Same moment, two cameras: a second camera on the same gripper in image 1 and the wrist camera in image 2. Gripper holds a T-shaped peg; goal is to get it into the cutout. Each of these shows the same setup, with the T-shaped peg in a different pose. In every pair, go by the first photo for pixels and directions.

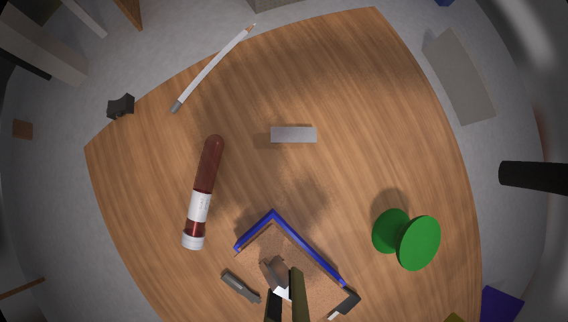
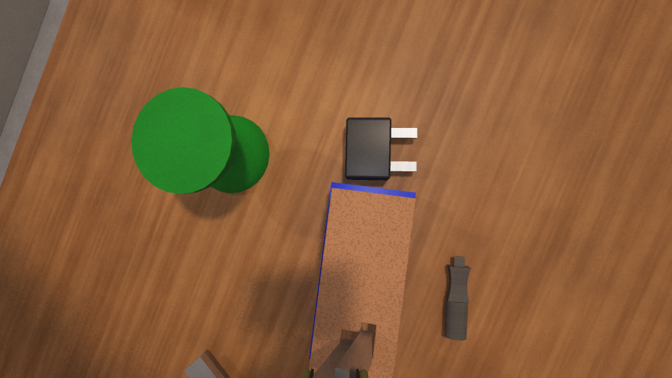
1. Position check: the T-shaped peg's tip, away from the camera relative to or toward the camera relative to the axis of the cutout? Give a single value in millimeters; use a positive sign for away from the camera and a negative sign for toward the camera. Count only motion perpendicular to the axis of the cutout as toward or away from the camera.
-1.2

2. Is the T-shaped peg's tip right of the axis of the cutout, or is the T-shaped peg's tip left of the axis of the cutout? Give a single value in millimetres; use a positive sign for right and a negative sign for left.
-1.3

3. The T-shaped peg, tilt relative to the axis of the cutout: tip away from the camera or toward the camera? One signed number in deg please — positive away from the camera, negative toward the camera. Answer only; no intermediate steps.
+4

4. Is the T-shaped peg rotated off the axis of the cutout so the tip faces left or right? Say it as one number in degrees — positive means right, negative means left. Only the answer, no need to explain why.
-14

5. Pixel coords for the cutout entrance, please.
[273, 263]

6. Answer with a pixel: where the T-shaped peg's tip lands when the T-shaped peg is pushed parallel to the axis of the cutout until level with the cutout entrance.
[271, 262]

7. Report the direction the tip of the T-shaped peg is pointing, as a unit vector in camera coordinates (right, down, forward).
[-0.31, 0.12, 0.94]

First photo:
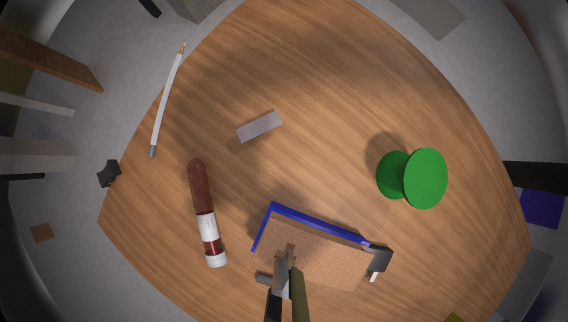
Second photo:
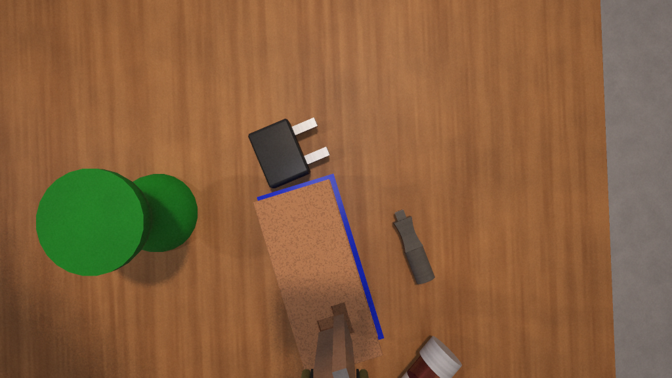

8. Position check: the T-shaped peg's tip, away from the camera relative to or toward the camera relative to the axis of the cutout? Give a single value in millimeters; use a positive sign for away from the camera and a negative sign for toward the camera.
-0.2

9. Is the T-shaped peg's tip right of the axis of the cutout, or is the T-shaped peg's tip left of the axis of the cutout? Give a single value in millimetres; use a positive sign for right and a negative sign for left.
-0.4

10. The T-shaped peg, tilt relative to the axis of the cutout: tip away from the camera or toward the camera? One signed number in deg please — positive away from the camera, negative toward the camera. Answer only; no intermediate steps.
0

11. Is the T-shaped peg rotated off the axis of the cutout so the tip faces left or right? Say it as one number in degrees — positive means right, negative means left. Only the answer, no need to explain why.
0

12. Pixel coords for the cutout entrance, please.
[287, 252]

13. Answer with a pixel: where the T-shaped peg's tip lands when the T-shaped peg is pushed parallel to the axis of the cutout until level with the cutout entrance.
[287, 252]

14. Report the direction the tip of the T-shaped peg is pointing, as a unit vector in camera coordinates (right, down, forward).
[0.00, 0.00, 1.00]

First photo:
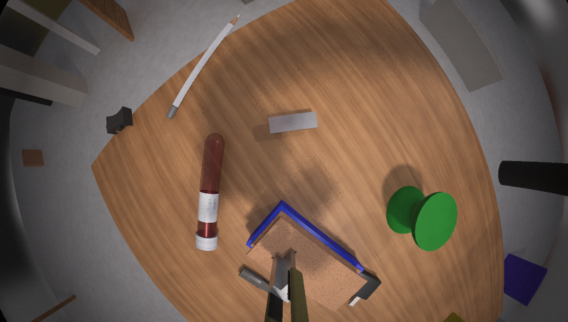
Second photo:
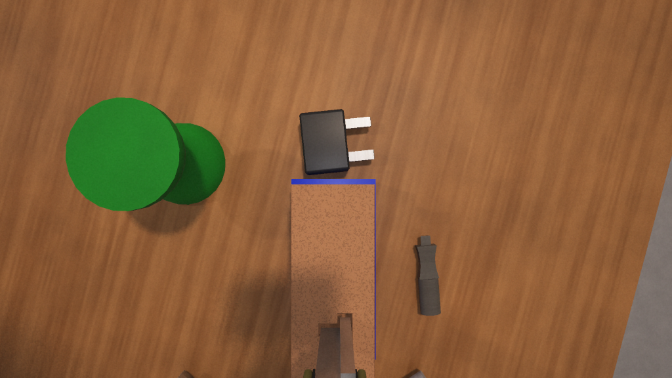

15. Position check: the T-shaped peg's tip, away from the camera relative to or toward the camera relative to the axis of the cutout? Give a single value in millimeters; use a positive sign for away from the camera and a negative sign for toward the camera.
0.0

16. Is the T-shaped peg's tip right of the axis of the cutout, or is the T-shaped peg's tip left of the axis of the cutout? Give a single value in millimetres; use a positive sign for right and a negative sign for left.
0.0

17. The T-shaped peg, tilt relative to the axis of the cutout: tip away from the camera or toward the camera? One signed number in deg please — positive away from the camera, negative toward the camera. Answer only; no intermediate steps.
0

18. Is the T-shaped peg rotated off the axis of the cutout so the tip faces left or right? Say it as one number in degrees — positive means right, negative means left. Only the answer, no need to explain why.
0

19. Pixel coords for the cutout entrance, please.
[286, 257]

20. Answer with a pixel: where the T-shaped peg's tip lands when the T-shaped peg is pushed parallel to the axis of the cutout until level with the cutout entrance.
[286, 257]

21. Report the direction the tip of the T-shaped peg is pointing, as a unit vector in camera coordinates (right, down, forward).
[0.00, 0.00, 1.00]

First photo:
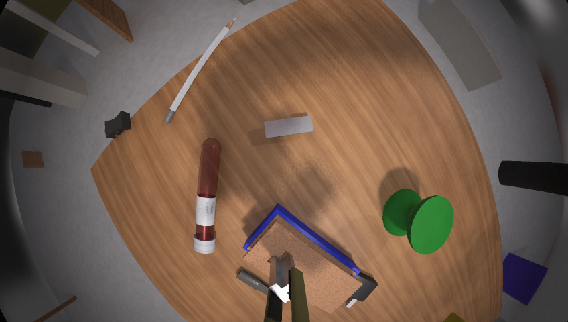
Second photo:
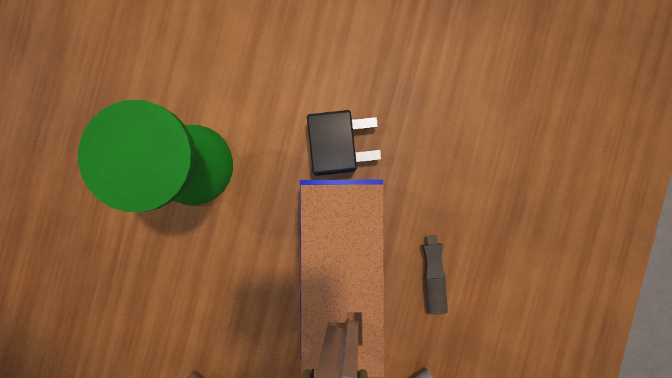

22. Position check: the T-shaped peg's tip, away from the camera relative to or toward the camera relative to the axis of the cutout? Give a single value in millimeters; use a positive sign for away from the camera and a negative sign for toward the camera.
-1.8

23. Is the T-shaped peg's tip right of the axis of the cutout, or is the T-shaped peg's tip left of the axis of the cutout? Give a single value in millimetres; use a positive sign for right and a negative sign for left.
+1.4

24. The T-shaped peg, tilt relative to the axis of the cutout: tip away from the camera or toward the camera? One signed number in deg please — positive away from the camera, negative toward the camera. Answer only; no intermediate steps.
+4

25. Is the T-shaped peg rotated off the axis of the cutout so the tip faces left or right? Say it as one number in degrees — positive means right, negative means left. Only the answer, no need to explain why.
-3

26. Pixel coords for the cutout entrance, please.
[282, 260]

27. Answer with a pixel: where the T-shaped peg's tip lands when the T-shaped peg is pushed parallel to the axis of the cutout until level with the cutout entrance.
[283, 258]

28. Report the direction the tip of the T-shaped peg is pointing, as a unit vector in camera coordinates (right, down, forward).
[-0.06, 0.06, 1.00]

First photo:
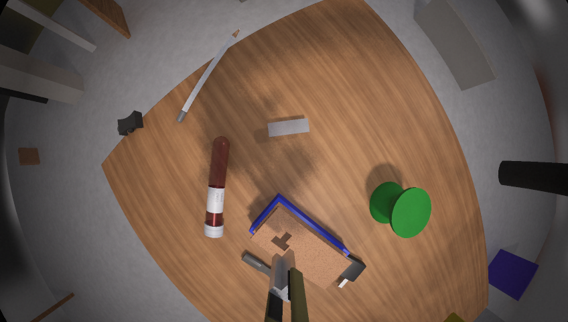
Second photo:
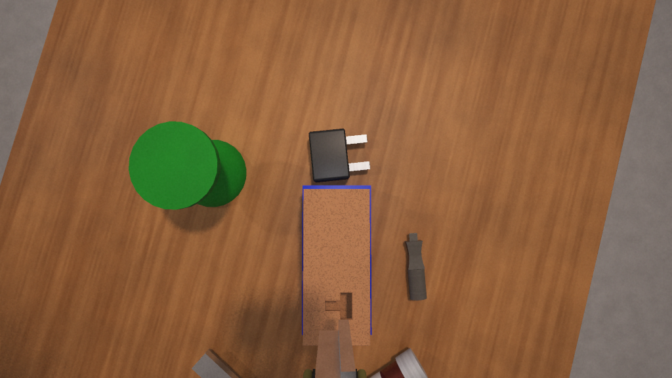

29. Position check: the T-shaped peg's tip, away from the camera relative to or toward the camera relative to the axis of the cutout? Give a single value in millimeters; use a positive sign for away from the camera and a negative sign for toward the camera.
-2.2

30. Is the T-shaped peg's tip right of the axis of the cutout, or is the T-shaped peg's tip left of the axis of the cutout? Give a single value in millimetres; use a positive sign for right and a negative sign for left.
+1.5

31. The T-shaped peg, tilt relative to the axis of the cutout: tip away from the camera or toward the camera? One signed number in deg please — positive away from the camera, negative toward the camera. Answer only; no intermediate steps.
-1

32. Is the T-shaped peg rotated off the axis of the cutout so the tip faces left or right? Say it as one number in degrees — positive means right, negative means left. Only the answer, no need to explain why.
+1

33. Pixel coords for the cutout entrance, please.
[283, 240]

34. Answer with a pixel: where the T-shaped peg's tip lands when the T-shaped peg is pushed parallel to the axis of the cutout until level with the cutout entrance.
[284, 238]

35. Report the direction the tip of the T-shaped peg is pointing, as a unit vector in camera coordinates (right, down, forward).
[-0.02, -0.04, 1.00]
